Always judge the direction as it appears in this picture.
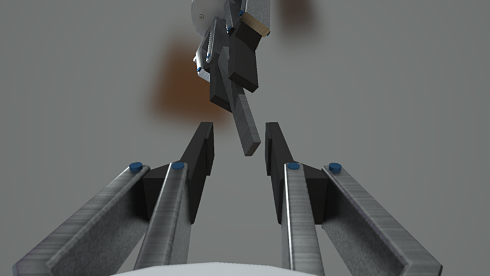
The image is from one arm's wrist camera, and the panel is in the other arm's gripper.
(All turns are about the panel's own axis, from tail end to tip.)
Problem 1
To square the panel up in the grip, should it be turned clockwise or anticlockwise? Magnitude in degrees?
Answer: 18.5 degrees clockwise

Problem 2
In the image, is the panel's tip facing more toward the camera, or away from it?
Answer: toward
